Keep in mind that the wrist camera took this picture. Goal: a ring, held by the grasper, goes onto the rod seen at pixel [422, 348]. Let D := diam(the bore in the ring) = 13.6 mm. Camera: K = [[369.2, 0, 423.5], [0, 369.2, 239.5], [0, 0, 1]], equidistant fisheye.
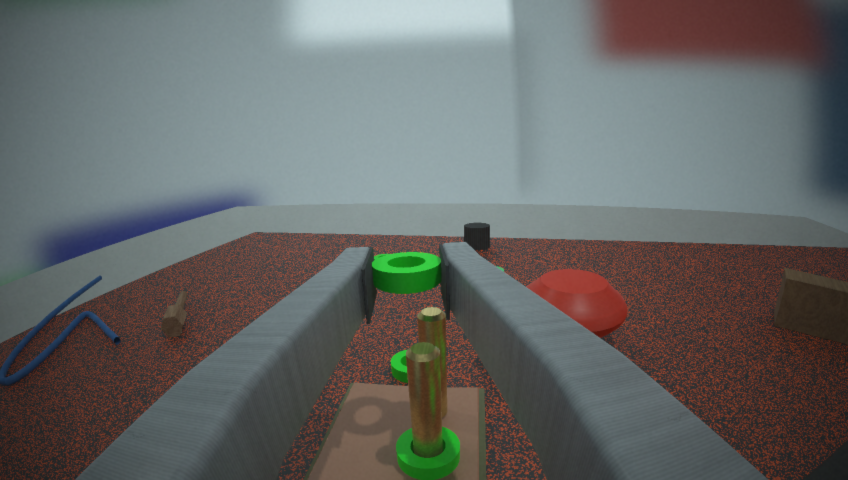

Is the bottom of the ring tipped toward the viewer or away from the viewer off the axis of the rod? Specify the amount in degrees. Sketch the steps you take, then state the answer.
Bottom at (407, 281)
10 mm back along its center line: (405, 254)
If it were straight, that would be at (405, 254)
The difference has a component of 0.1 px away from the viewer
At about 0.81 px/mm, that's 0.1 / 0.81 = 0.1 mm
Its tail end leans asin(0.1 / 10) = 1° that way, so its bottom points toward the viewer
Answer: 1 degree toward

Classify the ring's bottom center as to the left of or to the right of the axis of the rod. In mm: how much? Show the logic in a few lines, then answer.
Bottom at (407, 281), rod at (422, 348)
Gap along the axis ≈ 15.1 mm
Pushed straight on, it lands at (409, 318)
Its miss has a component of 11.1 px to the left
Scale that way ≈ 2.88 px/mm
Offset = 11.1 / 2.88 = 3.9 mm
Answer: 3.9 mm left

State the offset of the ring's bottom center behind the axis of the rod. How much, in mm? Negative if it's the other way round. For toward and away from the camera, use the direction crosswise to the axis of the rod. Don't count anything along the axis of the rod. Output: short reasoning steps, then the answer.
Bottom at (407, 281), rod at (422, 348)
Gap along the axis ≈ 15.1 mm
Pushed straight on, it lands at (409, 318)
Its miss has a component of 30.0 px away from the viewer
Scale that way ≈ 1.37 px/mm
Offset = 30.0 / 1.37 = 21.9 mm
Answer: 21.9
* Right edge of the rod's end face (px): (434, 347)
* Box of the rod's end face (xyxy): [410, 342, 434, 354]
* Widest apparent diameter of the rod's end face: 24 px
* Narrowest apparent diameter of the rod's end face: 12 px
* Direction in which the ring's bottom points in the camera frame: [0.04, 0.97, 0.24]
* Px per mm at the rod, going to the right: 3.1
